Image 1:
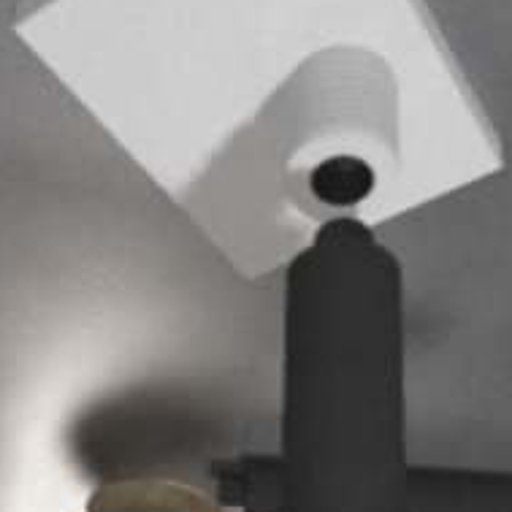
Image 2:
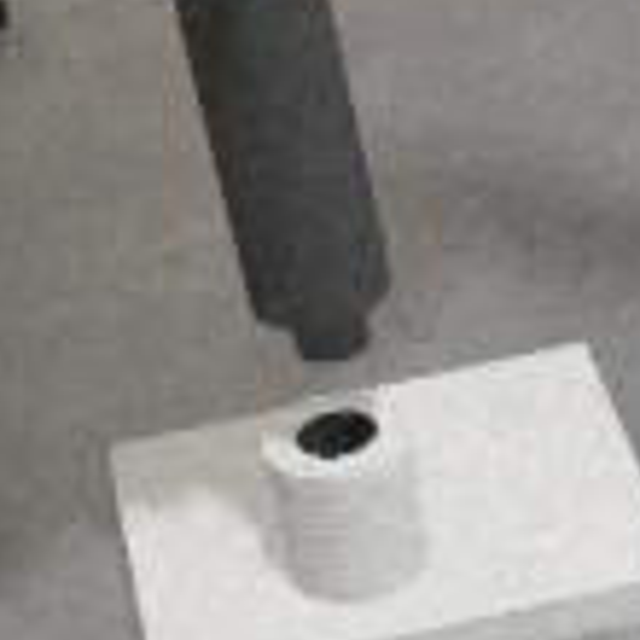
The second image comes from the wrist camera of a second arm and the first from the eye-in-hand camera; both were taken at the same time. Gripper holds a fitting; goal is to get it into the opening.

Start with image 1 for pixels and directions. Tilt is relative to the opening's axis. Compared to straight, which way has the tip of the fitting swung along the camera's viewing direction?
Toward the camera
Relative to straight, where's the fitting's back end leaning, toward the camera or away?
It's leaning away from the camera.
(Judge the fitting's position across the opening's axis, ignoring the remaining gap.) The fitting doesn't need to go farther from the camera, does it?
Yes, it does.
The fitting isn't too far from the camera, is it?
No, it isn't.
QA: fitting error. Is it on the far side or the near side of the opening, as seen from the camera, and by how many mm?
Near side, 1.3 mm
